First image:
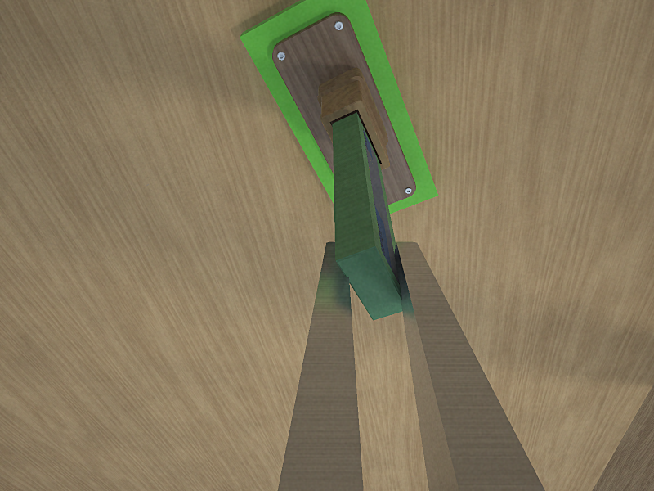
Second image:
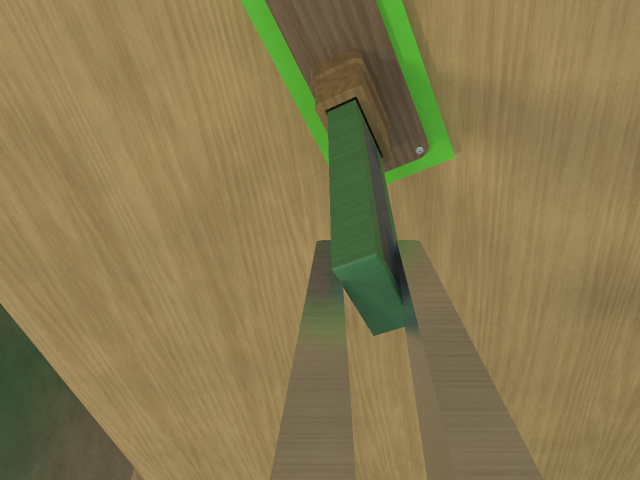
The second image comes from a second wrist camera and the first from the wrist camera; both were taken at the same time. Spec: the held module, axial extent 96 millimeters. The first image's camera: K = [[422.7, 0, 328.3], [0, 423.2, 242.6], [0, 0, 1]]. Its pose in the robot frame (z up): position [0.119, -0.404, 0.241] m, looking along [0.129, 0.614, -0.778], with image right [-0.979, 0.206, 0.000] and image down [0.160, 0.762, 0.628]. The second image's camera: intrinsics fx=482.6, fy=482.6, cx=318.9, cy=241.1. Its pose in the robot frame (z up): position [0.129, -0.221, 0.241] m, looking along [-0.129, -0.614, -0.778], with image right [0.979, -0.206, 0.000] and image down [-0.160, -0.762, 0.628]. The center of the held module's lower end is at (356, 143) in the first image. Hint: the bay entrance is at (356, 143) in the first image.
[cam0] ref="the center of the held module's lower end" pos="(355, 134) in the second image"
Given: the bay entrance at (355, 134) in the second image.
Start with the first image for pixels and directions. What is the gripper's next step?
It's lined up and straight, so slide it straight in.
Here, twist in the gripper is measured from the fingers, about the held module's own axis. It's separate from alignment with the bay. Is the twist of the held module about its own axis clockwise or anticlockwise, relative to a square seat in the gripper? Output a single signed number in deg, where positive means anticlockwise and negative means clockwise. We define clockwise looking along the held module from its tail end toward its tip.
26
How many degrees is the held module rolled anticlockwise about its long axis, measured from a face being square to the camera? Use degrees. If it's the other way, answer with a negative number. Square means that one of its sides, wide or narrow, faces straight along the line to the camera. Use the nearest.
17
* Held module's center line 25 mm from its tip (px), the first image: (360, 169)
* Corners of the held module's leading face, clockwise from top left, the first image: (333, 123), (356, 113), (378, 162), (357, 171)
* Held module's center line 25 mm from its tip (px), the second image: (358, 164)
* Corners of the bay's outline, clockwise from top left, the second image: (324, 110), (356, 96), (383, 157), (354, 169)
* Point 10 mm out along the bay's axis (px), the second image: (356, 145)
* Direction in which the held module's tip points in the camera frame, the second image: [0.00, -0.63, 0.78]
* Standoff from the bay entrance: 0 mm
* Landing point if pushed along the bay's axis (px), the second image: (355, 134)
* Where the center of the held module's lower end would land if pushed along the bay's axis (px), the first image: (356, 143)
